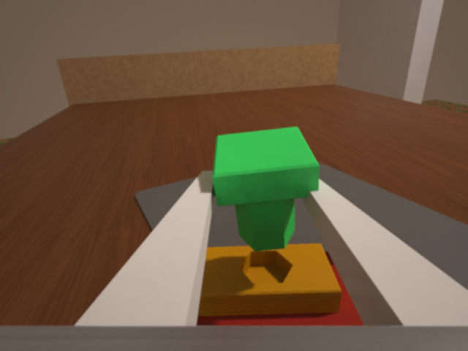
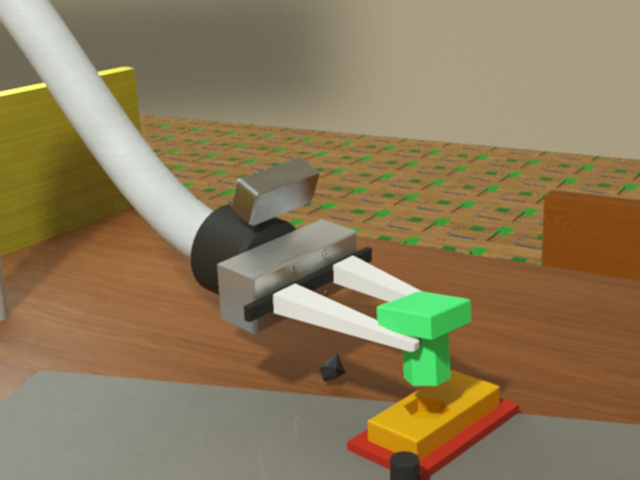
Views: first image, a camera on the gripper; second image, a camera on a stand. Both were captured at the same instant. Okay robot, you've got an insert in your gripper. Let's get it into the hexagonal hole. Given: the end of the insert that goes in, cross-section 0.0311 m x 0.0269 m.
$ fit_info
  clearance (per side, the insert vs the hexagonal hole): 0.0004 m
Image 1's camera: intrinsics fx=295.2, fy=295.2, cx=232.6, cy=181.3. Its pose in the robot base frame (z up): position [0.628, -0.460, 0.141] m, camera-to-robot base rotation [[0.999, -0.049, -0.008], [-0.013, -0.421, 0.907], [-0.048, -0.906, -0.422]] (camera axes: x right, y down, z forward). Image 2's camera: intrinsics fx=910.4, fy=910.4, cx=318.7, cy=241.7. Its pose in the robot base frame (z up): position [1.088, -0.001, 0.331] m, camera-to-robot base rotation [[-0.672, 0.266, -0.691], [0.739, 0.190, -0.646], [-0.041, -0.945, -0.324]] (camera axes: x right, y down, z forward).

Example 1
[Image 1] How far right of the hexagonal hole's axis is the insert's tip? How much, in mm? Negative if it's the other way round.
0.6
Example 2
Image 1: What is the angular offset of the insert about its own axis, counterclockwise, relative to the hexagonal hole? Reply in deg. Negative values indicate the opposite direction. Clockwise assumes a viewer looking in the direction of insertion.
0
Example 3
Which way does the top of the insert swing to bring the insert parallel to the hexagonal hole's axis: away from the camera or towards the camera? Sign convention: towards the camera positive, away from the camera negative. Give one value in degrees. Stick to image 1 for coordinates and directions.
-6
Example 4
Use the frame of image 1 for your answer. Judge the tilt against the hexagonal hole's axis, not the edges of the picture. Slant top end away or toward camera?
away
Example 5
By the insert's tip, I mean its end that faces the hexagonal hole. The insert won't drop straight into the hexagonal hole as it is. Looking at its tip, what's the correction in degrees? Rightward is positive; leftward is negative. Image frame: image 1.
-3°
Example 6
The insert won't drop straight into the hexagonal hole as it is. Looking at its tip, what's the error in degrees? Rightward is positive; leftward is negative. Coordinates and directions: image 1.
+3°
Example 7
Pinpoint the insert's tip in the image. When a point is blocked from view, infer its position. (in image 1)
[266, 232]
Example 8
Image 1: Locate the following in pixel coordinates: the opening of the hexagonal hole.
[265, 266]
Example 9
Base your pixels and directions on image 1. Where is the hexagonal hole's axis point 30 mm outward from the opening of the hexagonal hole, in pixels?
[265, 222]
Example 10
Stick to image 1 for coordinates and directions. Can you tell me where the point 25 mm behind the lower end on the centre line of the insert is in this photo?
[264, 195]
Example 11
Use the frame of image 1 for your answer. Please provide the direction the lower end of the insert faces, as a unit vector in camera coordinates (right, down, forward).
[0.12, 0.85, 0.51]
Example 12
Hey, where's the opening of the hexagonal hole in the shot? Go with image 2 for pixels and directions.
[427, 407]
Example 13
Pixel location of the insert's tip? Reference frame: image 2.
[427, 378]
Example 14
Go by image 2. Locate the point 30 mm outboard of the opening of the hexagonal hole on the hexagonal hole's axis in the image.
[427, 367]
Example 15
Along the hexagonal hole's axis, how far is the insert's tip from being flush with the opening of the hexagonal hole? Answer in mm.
22.9 mm
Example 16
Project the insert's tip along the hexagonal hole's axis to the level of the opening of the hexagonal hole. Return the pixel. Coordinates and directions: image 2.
[427, 408]
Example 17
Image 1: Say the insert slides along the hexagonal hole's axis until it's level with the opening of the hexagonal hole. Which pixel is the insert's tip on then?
[266, 265]
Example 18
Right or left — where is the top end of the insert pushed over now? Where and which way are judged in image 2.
It is pushed over to the left.
